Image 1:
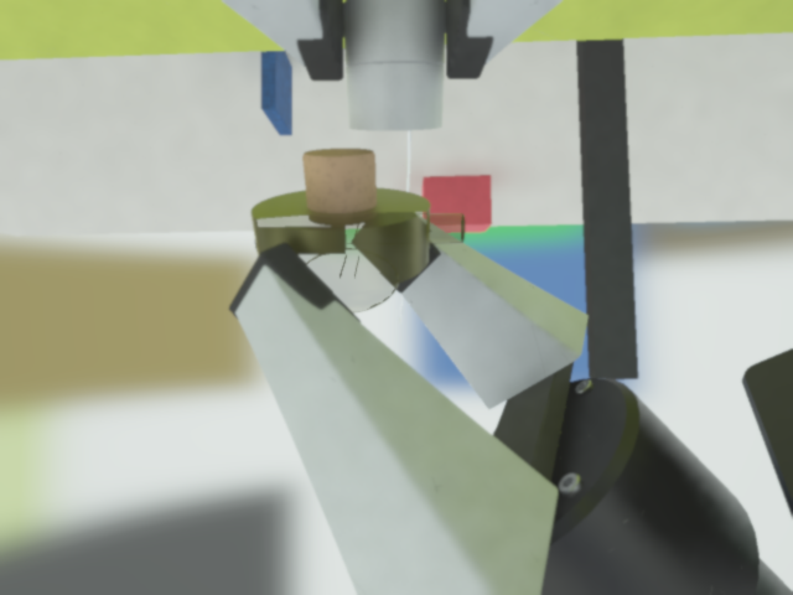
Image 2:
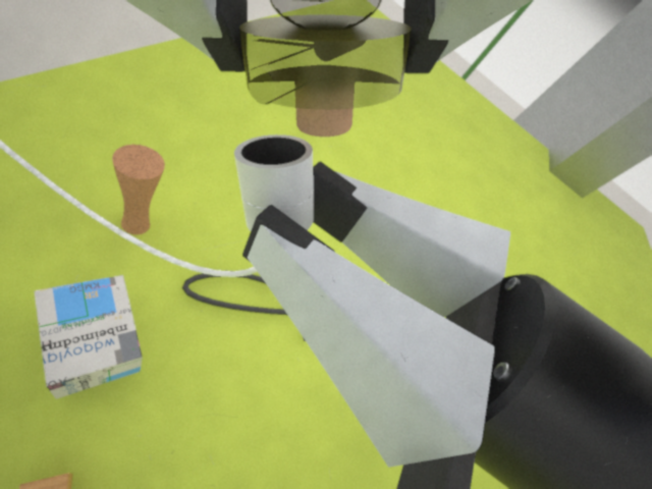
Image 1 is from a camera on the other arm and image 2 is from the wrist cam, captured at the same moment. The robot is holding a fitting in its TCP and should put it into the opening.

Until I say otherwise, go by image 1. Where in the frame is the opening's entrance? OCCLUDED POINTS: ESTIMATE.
[395, 127]
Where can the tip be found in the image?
[338, 152]
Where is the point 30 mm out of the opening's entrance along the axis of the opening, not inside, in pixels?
[396, 242]
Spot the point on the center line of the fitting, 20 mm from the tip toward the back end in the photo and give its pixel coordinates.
[344, 235]
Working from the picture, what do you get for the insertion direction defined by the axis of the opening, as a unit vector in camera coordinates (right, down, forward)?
[-0.01, -0.90, -0.44]
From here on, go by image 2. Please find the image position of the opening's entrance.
[273, 150]
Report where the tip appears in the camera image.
[324, 126]
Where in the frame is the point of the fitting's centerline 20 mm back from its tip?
[325, 52]
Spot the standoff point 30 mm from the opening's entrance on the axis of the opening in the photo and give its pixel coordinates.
[263, 32]
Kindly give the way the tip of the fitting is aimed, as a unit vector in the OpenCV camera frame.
[-0.01, 0.76, 0.65]
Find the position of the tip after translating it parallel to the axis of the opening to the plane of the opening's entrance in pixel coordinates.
[324, 140]
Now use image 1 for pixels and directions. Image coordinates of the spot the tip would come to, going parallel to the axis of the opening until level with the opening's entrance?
[337, 131]
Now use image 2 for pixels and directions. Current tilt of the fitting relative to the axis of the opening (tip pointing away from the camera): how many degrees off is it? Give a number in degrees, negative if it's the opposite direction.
0
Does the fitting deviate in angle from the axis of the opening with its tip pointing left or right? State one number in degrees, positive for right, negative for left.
0
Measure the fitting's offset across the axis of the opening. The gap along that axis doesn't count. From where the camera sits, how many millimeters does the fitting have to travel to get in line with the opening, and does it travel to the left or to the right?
15.4 mm, to the left
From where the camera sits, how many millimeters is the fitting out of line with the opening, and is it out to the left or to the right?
15.4 mm, to the right
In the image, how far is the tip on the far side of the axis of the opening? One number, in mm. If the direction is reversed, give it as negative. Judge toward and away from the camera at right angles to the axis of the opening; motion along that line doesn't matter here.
6.1
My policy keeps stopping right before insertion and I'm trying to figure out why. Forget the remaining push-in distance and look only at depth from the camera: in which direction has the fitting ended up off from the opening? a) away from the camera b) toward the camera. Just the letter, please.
a
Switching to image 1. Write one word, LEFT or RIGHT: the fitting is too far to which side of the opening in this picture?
LEFT
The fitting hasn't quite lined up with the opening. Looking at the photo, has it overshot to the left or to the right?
It has overshot to the left.
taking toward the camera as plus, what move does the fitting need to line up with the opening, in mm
-9.3 mm
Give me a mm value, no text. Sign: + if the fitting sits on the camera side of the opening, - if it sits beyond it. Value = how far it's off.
9.3
